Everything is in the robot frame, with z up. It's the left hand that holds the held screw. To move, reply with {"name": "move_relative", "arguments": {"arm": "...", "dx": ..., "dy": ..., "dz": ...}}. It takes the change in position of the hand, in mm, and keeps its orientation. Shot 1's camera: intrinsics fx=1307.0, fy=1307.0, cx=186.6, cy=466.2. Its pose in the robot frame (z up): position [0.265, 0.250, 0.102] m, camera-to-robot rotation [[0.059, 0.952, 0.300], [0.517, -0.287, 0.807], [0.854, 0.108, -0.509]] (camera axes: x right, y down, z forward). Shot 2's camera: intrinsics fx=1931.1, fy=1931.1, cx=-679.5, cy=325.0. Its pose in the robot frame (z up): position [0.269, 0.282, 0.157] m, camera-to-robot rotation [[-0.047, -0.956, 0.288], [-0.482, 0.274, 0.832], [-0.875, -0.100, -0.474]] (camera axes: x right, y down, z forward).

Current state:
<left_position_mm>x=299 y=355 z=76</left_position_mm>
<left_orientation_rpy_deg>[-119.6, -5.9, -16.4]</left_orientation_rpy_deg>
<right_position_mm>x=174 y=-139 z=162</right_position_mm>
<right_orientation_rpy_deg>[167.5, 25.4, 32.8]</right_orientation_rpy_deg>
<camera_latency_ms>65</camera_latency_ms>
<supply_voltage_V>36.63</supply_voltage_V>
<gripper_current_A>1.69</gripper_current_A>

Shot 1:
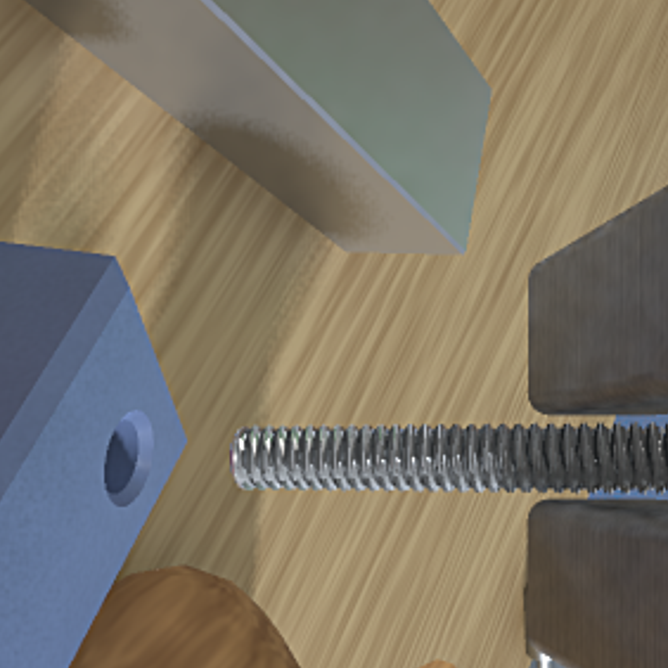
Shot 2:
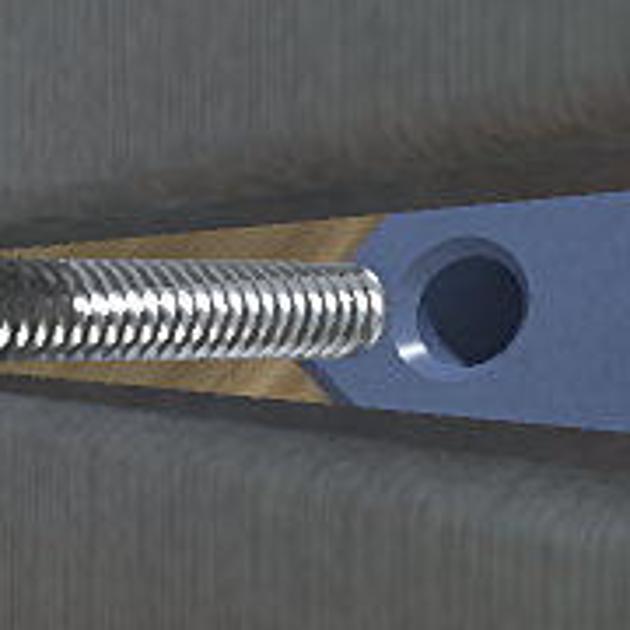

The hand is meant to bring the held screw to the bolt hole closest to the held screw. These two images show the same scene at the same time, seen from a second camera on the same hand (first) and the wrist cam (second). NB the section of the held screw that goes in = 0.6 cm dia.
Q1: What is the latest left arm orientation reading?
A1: [-119.6, -5.9, -16.4]
